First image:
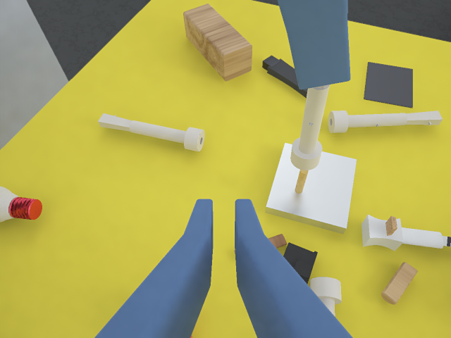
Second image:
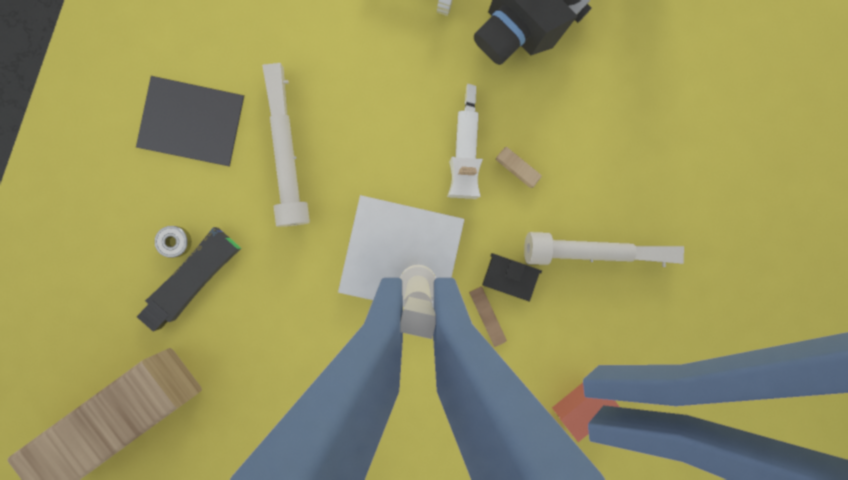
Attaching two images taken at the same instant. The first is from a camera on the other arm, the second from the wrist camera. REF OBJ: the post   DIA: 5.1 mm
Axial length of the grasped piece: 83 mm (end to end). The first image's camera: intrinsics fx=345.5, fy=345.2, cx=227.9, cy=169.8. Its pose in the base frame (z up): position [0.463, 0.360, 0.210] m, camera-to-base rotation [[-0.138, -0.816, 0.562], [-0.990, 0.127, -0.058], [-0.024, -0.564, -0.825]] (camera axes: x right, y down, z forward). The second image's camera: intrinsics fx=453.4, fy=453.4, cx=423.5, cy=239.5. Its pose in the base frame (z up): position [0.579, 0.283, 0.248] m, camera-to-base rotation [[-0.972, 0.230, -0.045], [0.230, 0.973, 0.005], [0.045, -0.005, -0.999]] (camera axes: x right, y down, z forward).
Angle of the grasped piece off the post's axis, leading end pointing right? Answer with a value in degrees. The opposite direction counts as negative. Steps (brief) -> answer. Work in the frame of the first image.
Leading end at (304, 159)
50 mm back along its center line: (317, 94)
If it were straight, that would be at (321, 96)
The difference has a component of 4.9 px left
At about 2.16 px/mm, that's 4.9 / 2.16 = 2.3 mm
Its back end leans asin(2.3 / 50) = 3° that way, so its leading end points right
Answer: 3
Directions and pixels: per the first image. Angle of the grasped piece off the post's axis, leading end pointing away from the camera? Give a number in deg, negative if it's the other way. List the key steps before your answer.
If it were straight, the grasped piece would be seen about 38° from end-on
It's seen about 39° from end-on
Its back end leans 39 - 38 = 1° away from the camera, so its leading end points towards the camera
Answer: -1
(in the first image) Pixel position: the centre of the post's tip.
(304, 170)
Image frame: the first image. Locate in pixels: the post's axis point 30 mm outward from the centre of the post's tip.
(312, 139)
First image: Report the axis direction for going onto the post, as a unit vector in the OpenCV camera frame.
[0.02, 0.56, 0.83]
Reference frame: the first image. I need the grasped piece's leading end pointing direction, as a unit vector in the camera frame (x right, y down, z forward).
[0.06, 0.59, 0.80]
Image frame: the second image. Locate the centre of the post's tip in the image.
(417, 278)
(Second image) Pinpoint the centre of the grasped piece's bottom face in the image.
(417, 283)
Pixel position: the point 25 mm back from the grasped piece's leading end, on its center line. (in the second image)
(417, 291)
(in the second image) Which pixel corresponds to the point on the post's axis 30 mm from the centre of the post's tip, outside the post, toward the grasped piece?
(419, 283)
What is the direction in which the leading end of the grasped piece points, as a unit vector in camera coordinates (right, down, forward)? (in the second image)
[-0.01, -0.03, 1.00]
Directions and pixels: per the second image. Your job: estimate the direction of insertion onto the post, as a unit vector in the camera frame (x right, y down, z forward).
[-0.05, 0.01, 1.00]
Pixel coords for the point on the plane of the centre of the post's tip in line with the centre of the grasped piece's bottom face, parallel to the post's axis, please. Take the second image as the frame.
(417, 281)
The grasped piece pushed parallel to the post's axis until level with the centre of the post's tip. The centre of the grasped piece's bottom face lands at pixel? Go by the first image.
(301, 170)
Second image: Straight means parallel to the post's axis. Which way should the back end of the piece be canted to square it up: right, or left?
It should be canted right.
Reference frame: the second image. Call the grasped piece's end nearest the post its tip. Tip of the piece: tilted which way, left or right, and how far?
2° to the right
